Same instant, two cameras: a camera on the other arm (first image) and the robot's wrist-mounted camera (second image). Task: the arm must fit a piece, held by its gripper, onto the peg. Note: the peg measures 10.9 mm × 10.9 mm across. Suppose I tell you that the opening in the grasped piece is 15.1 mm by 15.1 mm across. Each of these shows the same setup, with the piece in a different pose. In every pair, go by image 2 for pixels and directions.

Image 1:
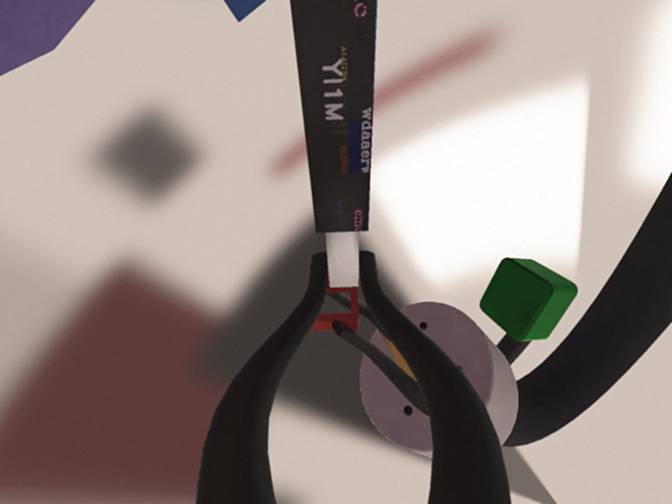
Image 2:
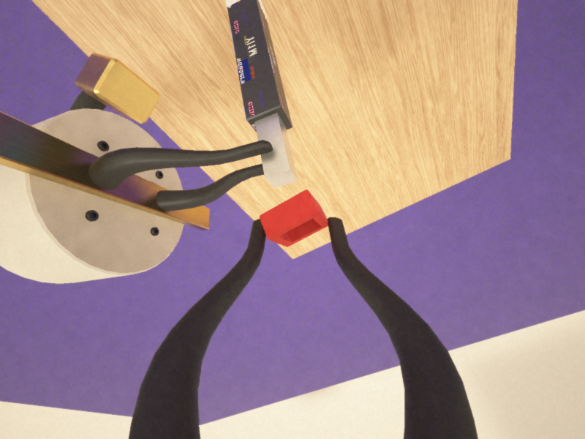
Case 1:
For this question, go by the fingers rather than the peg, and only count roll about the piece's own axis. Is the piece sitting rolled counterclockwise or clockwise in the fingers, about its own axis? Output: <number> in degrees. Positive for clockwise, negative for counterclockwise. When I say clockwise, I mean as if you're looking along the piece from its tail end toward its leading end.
-19.5
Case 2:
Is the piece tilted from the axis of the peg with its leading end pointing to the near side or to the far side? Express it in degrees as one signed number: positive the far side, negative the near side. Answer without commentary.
3.1
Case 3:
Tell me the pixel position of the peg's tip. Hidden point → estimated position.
(282, 179)
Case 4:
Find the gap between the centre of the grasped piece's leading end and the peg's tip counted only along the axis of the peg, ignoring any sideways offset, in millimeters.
12

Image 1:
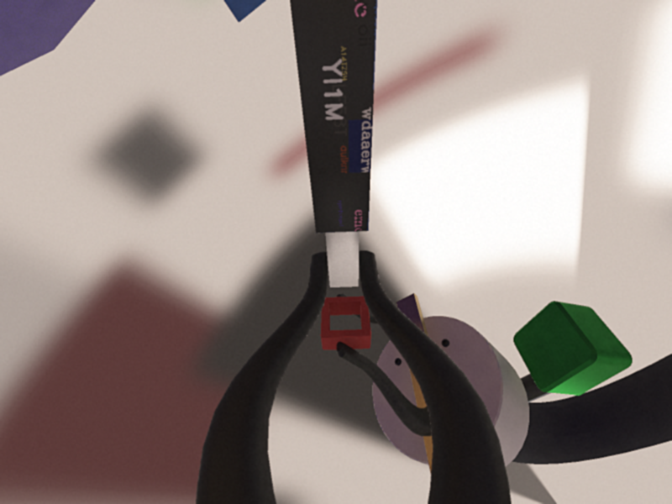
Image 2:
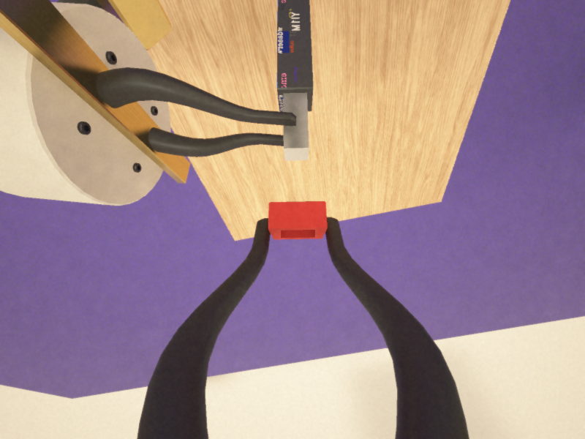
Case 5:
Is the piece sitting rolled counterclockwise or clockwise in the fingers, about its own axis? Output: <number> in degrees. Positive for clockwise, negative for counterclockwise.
0.0
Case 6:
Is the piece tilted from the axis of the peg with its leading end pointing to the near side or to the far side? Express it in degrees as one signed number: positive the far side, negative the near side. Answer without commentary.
0.0
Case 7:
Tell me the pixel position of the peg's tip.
(296, 154)
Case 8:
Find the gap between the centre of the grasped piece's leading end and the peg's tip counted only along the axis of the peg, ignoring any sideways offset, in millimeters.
26

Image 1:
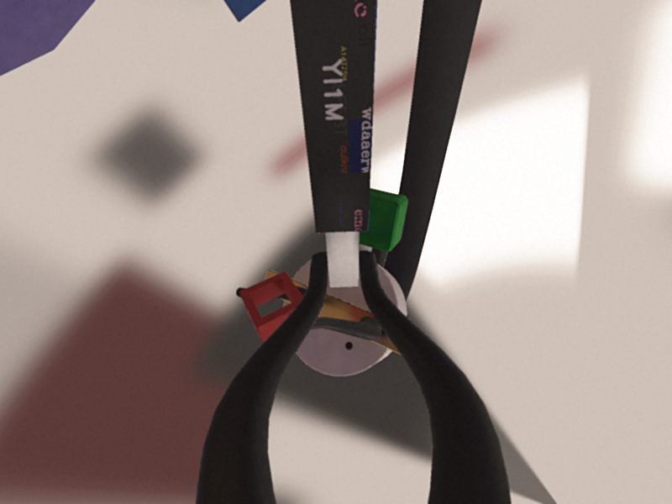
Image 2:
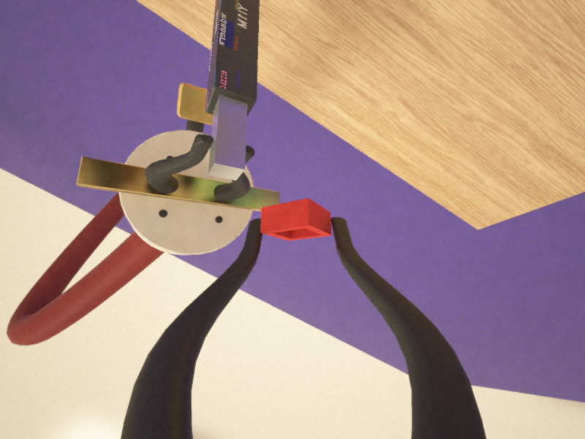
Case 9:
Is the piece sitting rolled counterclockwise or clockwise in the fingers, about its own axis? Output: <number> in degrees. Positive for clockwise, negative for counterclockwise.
-28.5
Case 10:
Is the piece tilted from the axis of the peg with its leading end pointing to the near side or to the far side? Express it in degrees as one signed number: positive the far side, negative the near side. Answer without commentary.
0.0
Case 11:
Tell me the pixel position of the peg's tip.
(226, 172)
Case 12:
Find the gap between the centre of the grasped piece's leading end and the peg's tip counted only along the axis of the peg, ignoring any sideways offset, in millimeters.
10
